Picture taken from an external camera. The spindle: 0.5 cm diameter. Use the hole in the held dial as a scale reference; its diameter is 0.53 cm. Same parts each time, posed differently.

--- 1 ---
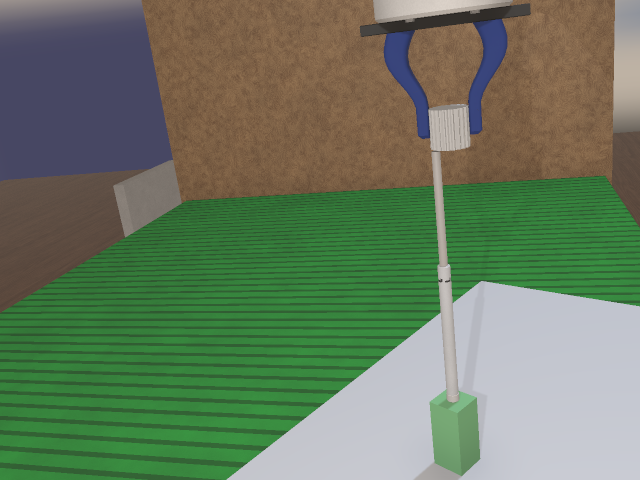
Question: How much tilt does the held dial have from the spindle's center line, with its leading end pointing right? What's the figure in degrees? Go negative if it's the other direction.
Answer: 0
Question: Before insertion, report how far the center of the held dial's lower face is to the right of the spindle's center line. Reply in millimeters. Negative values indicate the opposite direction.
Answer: 8.6
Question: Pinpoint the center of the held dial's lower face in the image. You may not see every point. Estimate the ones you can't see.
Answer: [450, 147]
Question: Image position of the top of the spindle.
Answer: [435, 151]
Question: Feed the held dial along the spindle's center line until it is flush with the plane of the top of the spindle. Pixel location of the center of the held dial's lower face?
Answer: [450, 149]

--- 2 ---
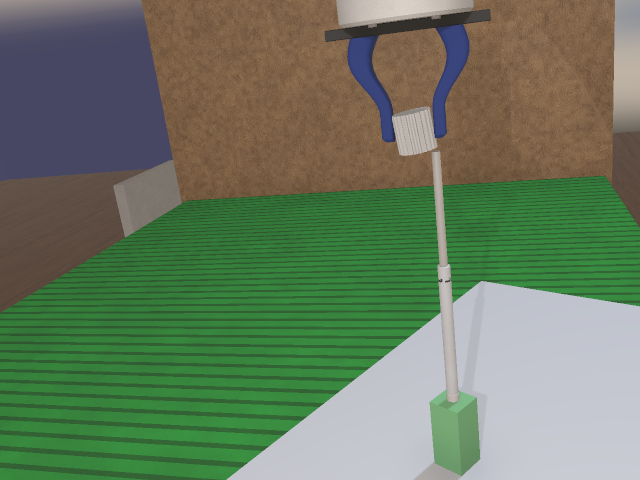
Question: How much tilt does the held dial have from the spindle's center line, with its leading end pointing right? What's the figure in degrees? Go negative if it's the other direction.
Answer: 7
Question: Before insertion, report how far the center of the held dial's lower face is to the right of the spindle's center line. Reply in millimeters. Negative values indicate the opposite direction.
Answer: -9.9
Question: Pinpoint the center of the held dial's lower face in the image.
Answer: [418, 150]
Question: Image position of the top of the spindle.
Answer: [435, 151]
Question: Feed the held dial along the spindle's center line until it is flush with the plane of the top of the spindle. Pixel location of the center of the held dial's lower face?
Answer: [418, 152]

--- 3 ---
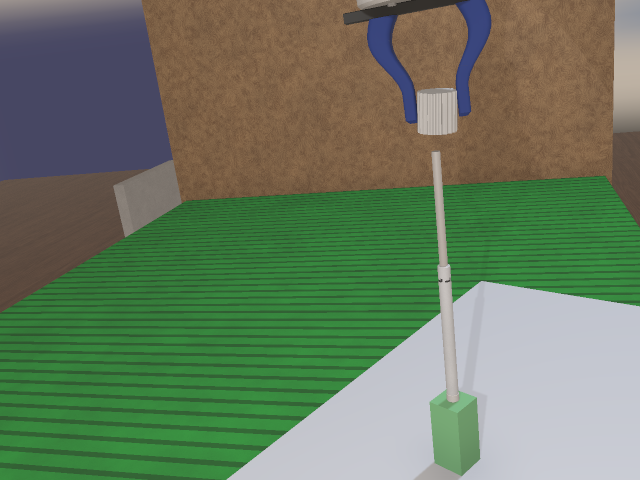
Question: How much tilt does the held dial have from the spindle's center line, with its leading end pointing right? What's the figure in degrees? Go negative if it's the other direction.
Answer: -3
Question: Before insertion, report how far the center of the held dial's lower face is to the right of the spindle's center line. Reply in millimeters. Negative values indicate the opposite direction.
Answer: 1.7
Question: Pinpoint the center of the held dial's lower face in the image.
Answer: [437, 131]
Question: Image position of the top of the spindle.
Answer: [435, 151]
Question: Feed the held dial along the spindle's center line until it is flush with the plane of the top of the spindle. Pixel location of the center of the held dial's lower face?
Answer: [438, 150]

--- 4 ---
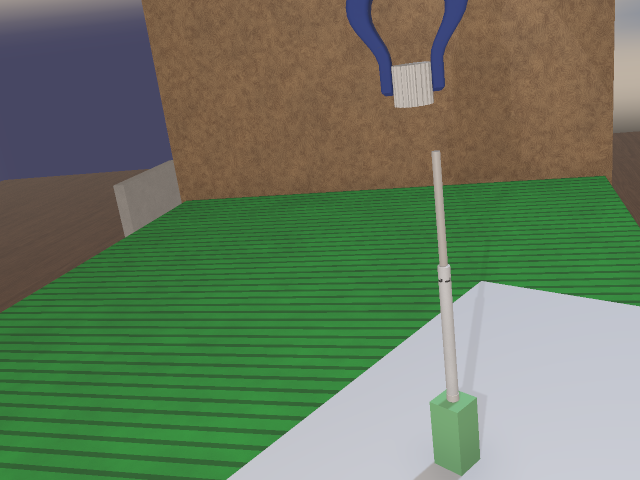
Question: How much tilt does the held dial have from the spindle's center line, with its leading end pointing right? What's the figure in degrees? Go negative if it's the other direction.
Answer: 0
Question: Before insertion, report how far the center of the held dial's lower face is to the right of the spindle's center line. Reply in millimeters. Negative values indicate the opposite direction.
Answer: -10.3
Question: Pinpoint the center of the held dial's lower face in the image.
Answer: [414, 104]
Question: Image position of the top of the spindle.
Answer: [435, 151]
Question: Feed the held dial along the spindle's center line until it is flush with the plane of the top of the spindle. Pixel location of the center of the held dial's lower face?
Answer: [417, 151]

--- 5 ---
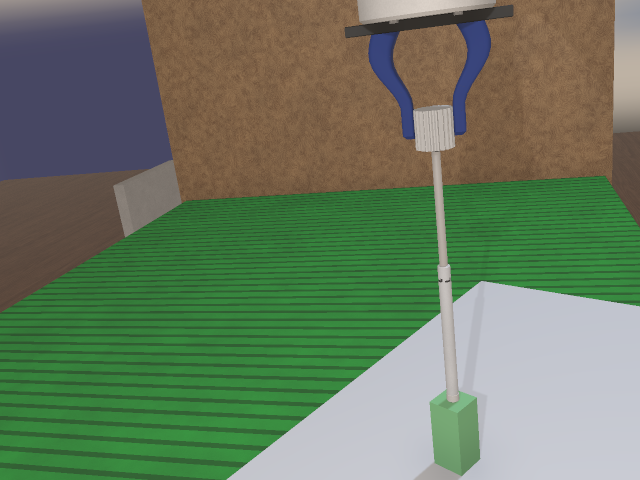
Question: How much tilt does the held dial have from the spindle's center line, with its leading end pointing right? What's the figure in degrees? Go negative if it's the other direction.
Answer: 0
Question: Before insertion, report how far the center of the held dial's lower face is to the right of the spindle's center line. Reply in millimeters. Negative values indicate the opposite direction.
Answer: 0.0
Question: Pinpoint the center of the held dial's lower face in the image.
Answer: [435, 147]
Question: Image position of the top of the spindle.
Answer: [435, 151]
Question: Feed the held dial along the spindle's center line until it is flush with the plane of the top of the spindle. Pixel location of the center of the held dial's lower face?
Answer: [435, 151]

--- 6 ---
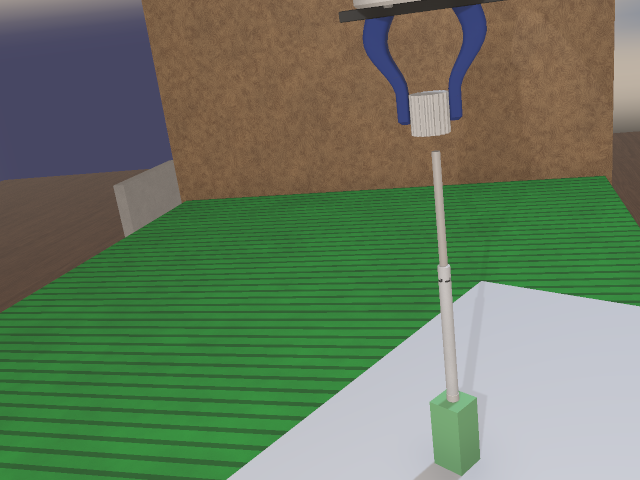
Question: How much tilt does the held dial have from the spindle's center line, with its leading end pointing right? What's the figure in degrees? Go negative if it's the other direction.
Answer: 0
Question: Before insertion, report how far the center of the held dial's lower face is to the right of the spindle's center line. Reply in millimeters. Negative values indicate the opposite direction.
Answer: -1.9
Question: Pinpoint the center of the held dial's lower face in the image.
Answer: [431, 133]
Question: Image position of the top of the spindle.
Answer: [435, 151]
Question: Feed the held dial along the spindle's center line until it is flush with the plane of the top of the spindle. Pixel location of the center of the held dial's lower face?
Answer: [432, 151]

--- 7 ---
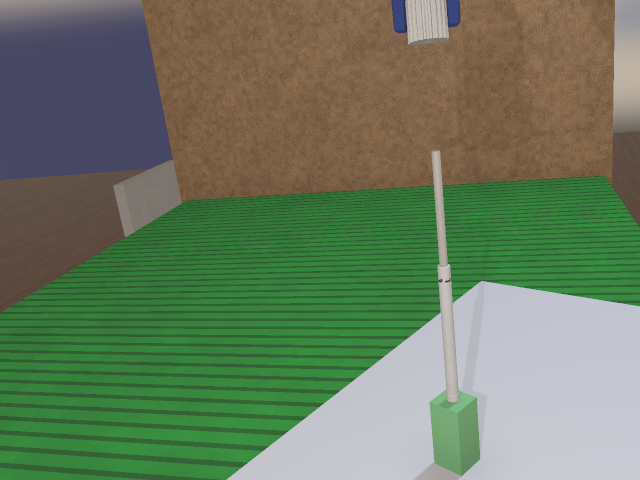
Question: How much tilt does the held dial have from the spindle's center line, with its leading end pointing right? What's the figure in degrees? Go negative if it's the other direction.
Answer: 0
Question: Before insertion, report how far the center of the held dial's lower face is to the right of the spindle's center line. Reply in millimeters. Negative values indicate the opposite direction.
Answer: 0.3
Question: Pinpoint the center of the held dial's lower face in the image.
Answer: [428, 41]
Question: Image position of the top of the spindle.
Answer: [435, 151]
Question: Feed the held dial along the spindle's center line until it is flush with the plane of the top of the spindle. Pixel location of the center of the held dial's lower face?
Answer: [436, 150]

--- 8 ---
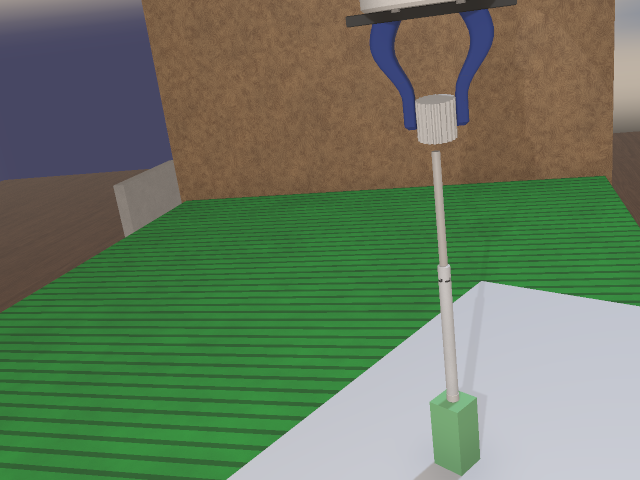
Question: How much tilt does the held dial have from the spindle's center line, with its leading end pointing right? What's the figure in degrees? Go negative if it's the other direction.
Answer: 0
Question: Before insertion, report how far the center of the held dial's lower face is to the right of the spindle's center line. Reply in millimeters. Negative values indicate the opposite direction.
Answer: 1.6
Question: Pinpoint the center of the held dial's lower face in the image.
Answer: [437, 138]
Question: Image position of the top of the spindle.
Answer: [435, 151]
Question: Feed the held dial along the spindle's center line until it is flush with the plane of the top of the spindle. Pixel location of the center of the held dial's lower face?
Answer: [438, 151]
